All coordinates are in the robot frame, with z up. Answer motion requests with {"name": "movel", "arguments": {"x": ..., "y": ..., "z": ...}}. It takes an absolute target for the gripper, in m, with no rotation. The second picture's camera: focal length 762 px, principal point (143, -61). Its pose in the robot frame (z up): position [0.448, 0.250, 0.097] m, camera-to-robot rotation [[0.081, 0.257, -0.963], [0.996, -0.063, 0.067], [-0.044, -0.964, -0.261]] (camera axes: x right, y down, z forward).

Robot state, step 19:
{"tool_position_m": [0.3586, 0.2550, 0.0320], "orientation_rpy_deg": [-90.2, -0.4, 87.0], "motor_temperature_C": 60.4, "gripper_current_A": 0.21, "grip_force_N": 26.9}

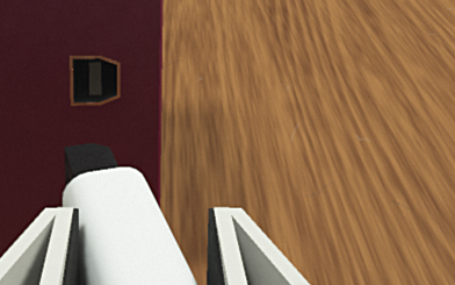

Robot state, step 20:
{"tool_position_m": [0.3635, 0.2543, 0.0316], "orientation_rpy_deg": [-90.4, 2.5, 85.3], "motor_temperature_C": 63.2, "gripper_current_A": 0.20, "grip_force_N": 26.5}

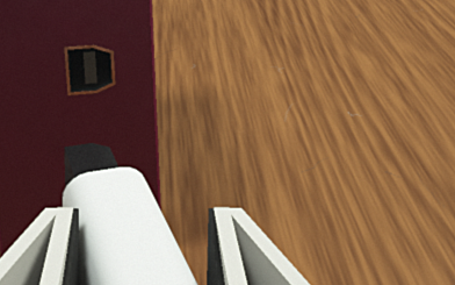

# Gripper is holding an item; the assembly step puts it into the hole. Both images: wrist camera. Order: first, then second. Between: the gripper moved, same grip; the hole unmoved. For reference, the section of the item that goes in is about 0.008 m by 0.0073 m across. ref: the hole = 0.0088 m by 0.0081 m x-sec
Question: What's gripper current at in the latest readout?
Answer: 0.20 A
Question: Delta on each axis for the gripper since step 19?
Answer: [0.0049, -0.0007, -0.0004]
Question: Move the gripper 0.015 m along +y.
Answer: {"name": "movel", "arguments": {"x": 0.3635, "y": 0.2693, "z": 0.0316}}
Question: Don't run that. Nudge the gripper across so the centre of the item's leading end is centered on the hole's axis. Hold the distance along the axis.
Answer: {"name": "movel", "arguments": {"x": 0.3635, "y": 0.2555, "z": 0.0370}}
